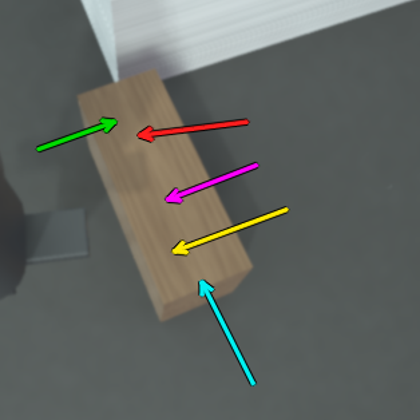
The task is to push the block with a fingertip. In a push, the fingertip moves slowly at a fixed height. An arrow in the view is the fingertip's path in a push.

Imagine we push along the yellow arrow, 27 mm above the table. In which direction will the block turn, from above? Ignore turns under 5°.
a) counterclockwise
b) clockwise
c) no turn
b
